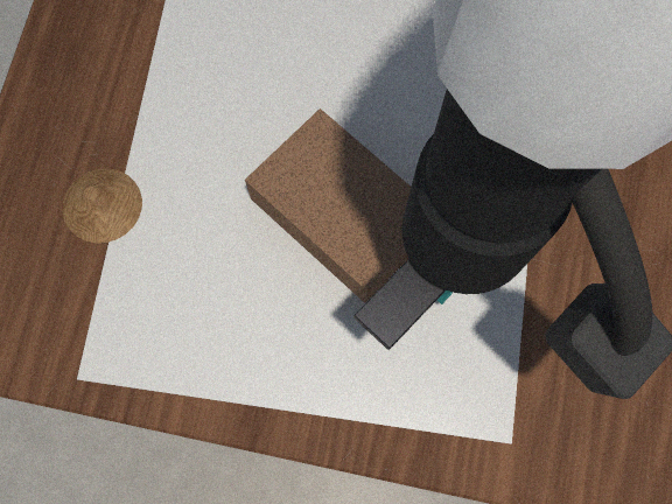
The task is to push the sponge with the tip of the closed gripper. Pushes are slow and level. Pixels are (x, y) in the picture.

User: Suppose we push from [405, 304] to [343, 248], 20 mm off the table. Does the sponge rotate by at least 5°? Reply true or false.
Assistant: true
